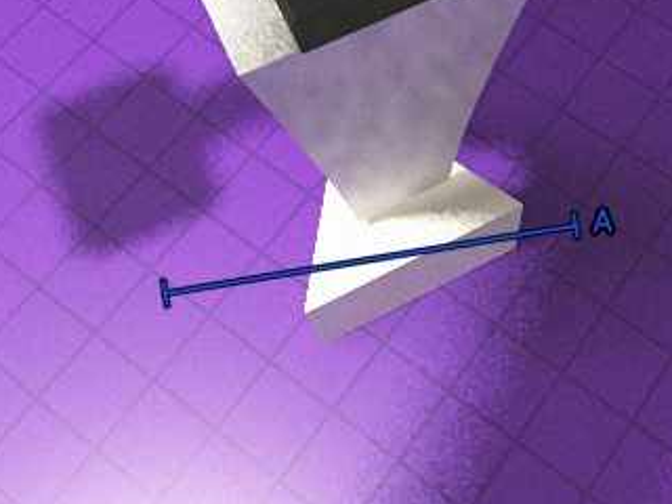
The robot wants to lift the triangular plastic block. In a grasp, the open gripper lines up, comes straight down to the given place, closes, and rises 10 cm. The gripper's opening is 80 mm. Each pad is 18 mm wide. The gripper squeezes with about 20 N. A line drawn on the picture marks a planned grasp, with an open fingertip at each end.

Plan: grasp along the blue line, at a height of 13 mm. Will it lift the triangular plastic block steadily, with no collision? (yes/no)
yes
